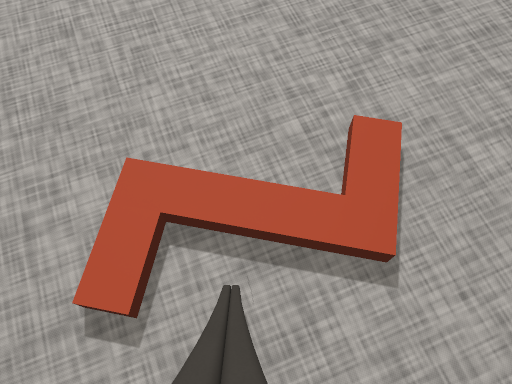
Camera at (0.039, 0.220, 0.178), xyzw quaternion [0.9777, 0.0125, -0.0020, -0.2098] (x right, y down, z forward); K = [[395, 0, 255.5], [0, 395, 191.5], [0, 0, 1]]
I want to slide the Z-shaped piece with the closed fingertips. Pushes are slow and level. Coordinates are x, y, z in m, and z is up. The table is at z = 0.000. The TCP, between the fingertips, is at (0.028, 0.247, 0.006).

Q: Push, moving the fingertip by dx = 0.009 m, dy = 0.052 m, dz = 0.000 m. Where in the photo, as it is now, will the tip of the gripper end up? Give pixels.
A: (256, 190)

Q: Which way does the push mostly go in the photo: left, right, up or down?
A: up

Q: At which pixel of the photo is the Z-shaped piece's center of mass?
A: (253, 208)

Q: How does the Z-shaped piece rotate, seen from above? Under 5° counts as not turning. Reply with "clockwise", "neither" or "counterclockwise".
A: neither

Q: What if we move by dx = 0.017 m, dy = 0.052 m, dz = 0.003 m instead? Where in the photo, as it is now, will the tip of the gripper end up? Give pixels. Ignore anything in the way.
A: (273, 187)

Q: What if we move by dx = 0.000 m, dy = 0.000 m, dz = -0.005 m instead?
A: (232, 303)
